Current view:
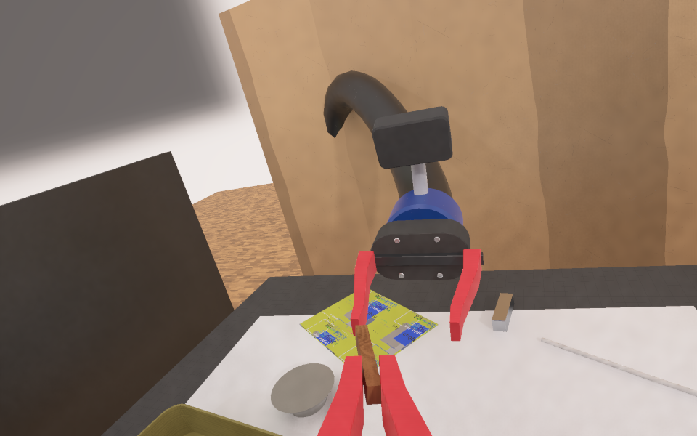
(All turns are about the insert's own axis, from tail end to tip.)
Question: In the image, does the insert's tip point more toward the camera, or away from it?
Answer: Away
